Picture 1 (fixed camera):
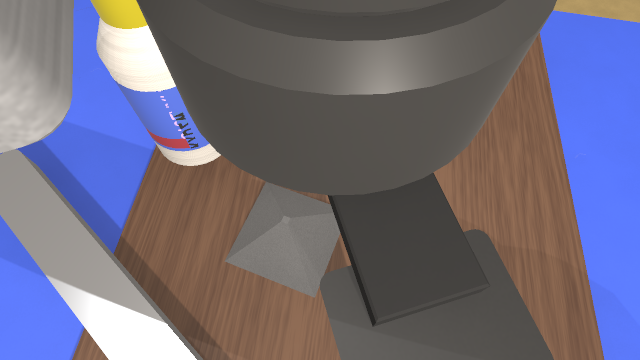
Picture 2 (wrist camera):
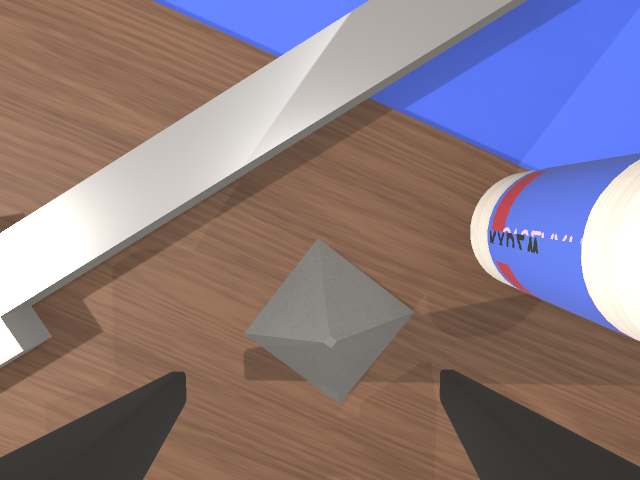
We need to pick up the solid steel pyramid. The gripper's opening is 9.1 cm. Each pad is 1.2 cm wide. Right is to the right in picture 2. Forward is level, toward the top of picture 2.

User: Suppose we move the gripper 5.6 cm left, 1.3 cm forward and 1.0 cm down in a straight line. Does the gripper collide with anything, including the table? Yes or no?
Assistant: Yes
